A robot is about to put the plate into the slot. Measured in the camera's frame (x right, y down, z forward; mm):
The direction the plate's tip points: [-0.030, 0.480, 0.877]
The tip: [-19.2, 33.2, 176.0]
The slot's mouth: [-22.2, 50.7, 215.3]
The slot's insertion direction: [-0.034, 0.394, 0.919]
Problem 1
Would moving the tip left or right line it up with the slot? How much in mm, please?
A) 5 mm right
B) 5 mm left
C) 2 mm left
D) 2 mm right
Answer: C
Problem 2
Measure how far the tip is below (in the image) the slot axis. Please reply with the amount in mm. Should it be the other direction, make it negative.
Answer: -1
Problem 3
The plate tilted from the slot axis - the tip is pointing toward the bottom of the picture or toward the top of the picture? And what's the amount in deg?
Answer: down, 5.5°
